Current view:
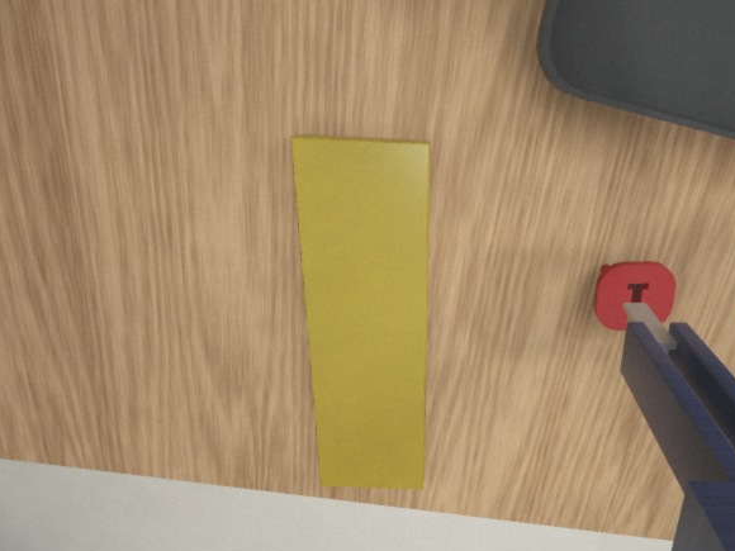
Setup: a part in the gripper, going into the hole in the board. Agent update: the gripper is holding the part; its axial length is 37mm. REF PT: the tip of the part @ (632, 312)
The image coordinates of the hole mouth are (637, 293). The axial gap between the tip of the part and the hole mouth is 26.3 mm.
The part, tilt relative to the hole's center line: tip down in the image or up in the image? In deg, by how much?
Up, 1 degree
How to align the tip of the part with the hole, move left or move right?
Right
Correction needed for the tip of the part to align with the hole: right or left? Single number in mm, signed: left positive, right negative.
-9.5
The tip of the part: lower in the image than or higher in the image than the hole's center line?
Higher
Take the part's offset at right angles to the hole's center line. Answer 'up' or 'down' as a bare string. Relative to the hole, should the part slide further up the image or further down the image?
down
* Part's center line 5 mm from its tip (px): (636, 317)
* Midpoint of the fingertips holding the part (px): (652, 346)
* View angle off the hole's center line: 27 degrees
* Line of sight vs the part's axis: 30 degrees
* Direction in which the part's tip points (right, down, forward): [-0.01, -0.45, 0.89]
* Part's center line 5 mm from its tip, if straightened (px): (636, 317)
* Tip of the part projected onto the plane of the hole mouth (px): (617, 290)
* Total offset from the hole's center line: 9.6 mm
